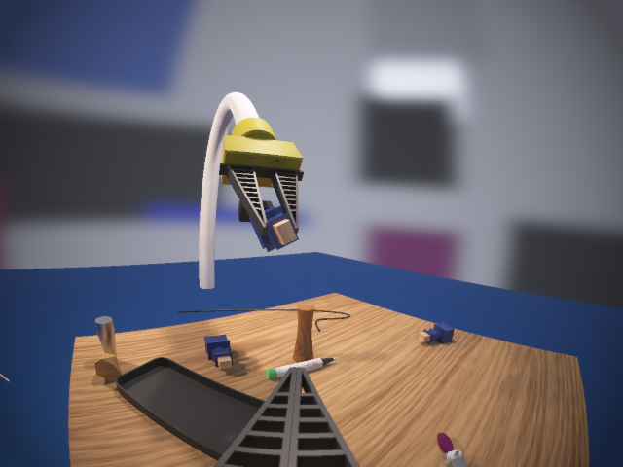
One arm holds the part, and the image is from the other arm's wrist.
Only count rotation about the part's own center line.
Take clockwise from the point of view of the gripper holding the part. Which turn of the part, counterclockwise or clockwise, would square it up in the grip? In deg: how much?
Counterclockwise, 27 deg

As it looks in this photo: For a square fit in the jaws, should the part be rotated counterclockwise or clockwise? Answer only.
Clockwise

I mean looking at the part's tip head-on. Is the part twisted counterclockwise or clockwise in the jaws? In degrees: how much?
Counterclockwise, 27 deg
